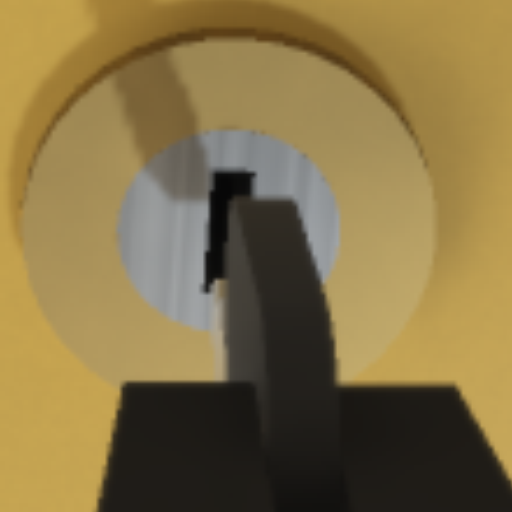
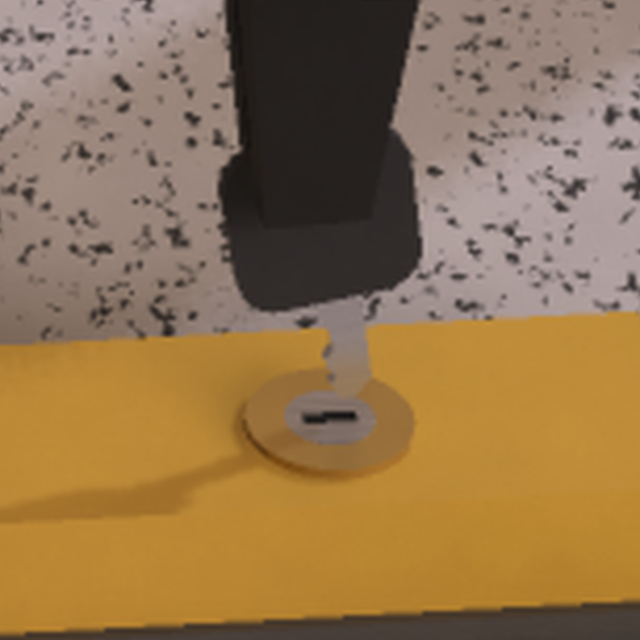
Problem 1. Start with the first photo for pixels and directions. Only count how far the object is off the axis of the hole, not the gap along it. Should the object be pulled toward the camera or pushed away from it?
pulled

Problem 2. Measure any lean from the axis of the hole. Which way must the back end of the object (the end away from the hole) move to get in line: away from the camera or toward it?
Away from the camera
